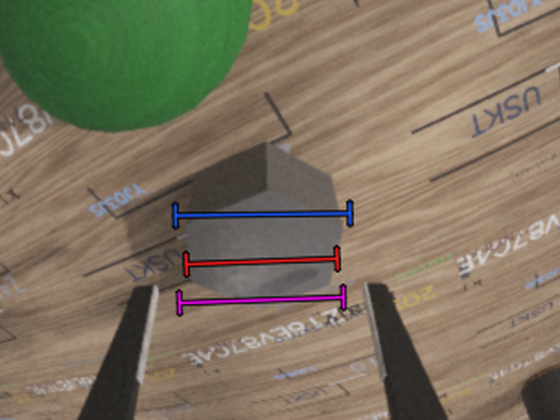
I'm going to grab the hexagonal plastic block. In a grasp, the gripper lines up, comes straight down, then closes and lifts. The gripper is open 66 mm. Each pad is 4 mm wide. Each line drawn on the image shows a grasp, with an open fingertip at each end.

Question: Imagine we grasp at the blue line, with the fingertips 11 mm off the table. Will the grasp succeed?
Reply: Yes.
